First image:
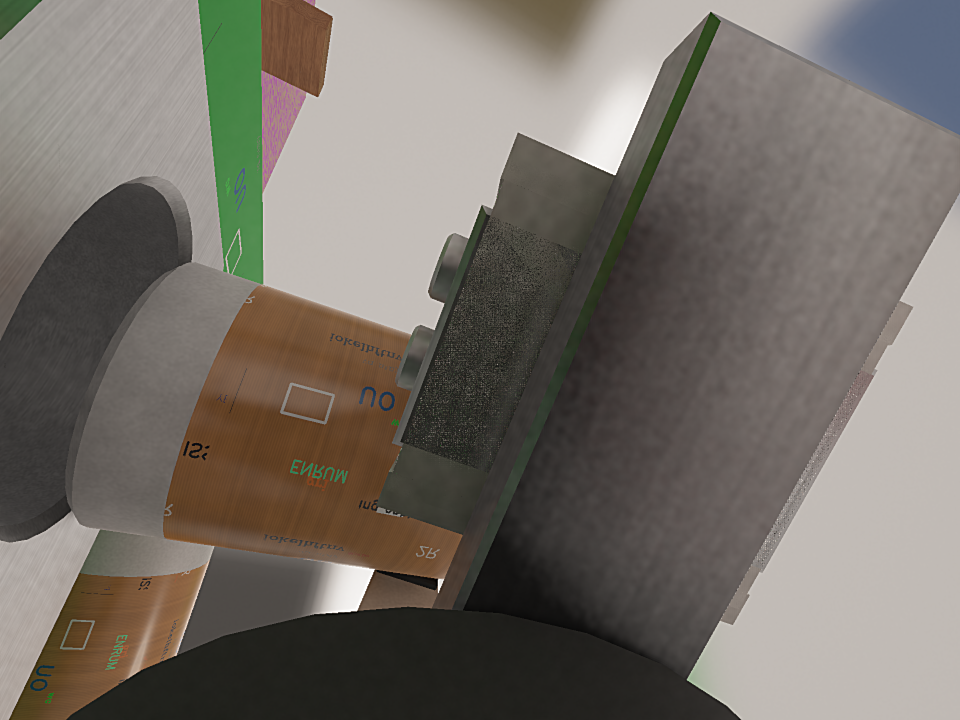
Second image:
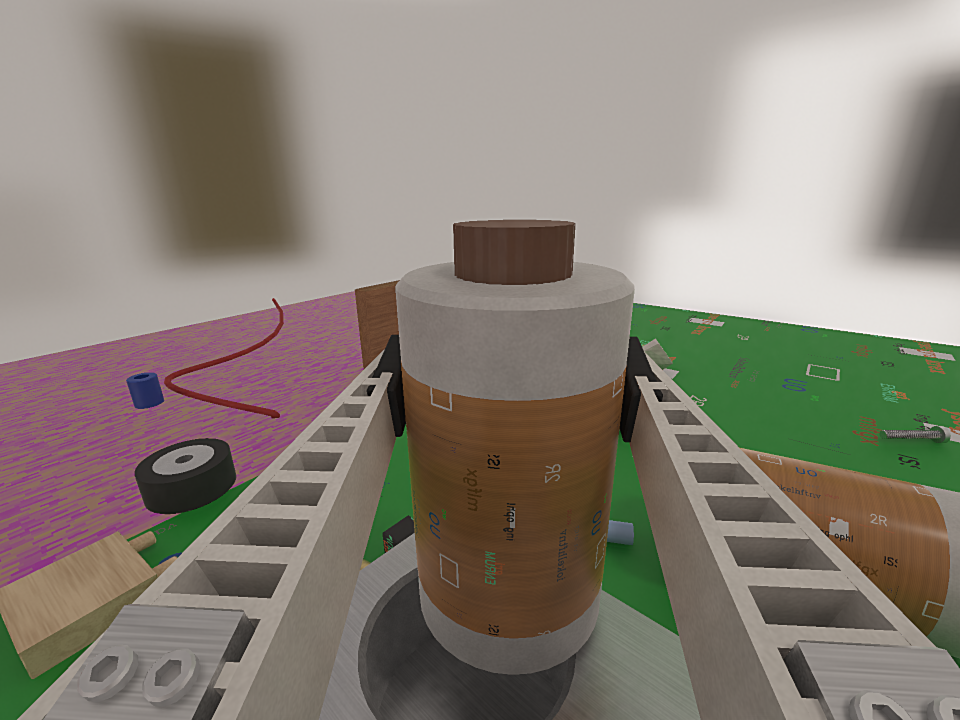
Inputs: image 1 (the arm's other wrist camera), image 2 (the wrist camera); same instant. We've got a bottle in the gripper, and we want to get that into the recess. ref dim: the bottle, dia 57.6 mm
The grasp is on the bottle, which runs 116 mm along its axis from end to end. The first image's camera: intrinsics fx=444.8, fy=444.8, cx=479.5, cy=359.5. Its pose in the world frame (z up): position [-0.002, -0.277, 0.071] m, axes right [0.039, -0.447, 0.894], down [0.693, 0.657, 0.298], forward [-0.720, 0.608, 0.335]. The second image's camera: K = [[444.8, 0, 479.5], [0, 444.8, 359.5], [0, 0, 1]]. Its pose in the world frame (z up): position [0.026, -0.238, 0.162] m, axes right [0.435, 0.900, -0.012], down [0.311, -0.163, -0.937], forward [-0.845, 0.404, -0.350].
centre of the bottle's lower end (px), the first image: (145, 385)
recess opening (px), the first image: (115, 352)
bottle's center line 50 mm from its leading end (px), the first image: (370, 440)
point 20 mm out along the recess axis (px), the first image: (236, 383)
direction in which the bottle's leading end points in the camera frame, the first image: [-0.89, -0.30, -0.33]
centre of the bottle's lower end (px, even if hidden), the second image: (508, 590)
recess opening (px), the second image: (467, 635)
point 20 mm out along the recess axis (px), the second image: (465, 583)
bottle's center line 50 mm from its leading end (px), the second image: (510, 459)
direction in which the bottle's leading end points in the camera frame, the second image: [0.01, 0.94, 0.35]
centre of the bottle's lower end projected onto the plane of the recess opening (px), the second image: (508, 592)
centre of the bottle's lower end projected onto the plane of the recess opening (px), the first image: (140, 384)
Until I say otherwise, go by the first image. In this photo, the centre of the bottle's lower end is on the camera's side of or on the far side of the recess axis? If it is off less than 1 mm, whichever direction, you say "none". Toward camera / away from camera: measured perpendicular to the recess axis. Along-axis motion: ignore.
far side
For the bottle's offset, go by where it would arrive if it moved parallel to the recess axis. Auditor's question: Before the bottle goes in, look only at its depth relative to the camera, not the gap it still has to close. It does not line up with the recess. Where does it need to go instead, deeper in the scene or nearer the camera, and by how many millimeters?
Nearer the camera, 19 mm
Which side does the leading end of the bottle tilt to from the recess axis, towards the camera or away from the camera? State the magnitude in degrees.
0°
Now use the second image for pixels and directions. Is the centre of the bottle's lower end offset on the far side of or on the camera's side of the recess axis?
far side
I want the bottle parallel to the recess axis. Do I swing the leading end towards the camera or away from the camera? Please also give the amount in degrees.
0°
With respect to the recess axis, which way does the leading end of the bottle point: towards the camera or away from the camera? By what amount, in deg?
0°
